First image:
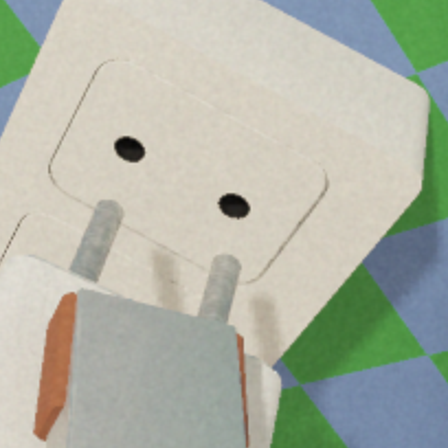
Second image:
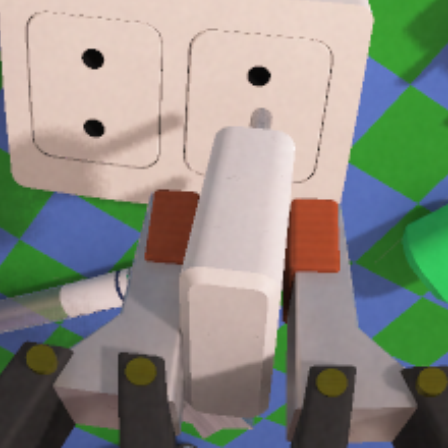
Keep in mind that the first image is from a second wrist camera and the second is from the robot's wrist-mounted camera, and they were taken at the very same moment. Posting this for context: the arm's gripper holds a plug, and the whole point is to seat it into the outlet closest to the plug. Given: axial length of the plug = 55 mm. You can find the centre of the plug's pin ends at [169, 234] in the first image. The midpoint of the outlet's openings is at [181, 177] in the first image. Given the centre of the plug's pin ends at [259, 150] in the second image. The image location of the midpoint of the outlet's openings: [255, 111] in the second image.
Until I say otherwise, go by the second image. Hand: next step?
Swing the plug's rear end 4° right and 3° toward the camera, pivoting on its tip. Turn it 2° clockwise, as seen from its rear end. Move the plug 1 mm left and 1 mm toward the camera. Then push it straight in.
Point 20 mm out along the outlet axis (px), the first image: [144, 266]
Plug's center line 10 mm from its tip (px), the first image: [151, 288]
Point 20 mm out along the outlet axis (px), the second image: [252, 162]
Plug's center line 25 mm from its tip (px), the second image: [247, 230]
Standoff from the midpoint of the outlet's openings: 14 mm
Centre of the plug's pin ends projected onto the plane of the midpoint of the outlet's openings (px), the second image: [260, 117]
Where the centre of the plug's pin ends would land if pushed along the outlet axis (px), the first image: [192, 176]
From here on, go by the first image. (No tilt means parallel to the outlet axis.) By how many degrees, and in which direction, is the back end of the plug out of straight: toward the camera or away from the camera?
4°, away from the camera
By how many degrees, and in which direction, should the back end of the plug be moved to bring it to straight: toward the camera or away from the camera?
4°, toward the camera
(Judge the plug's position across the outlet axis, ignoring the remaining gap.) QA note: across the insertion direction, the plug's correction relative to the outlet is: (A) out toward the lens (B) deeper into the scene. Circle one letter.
B
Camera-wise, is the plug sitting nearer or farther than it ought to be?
nearer
